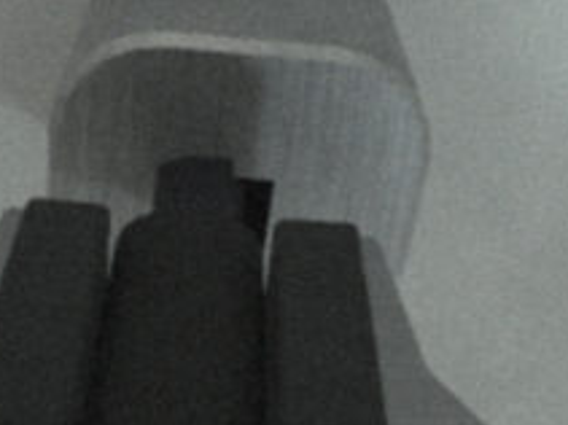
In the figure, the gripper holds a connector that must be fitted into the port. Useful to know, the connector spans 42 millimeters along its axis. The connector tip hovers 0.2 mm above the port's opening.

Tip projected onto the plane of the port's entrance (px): (194, 189)
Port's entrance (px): (231, 212)
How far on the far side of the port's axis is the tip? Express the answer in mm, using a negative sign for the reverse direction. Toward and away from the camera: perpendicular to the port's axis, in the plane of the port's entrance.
-2.5
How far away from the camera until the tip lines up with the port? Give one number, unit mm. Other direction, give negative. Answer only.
2.5
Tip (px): (194, 190)
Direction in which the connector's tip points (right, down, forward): [0.08, -0.36, 0.93]
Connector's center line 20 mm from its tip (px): (183, 314)
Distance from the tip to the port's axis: 4.6 mm
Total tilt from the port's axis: 0.2 deg
